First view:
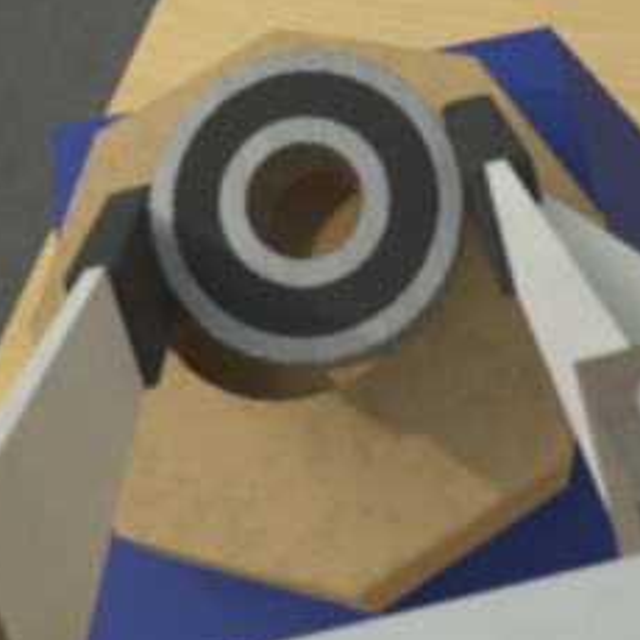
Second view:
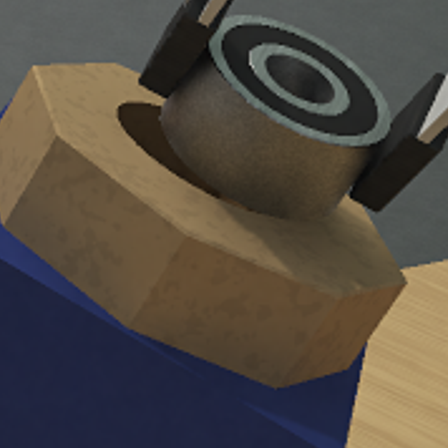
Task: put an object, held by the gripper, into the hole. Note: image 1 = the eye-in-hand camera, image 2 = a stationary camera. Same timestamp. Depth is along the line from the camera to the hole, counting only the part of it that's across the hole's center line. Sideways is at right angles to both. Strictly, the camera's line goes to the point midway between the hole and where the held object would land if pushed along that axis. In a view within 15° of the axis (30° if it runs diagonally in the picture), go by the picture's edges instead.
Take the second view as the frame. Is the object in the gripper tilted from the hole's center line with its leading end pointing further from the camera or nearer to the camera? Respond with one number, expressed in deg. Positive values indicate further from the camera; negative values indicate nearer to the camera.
+12
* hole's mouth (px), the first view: (283, 259)
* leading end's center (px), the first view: (323, 224)
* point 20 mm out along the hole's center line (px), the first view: (254, 210)
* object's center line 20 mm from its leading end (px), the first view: (304, 201)
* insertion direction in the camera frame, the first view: [0.17, 0.47, 0.87]
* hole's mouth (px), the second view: (206, 157)
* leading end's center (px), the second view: (250, 153)
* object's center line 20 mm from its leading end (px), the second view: (298, 80)
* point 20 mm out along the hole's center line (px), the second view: (255, 78)
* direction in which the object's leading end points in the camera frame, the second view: [-0.33, 0.72, 0.61]
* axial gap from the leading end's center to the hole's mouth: 5.0 mm
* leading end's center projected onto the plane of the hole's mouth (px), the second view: (238, 172)
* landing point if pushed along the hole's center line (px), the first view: (328, 236)
